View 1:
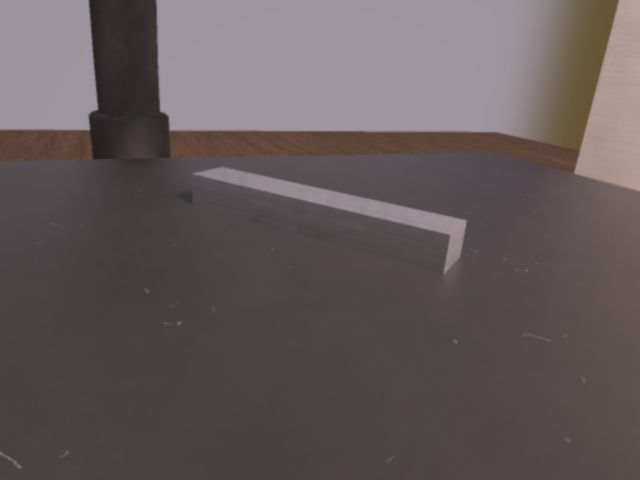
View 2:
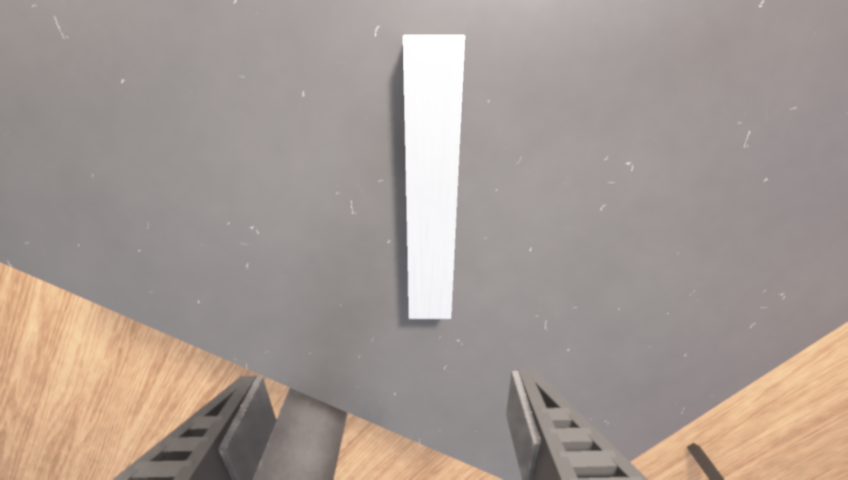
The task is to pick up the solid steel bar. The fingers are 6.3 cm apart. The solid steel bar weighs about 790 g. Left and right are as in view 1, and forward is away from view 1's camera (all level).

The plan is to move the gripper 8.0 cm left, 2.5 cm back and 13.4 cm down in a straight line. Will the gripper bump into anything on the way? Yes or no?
Yes
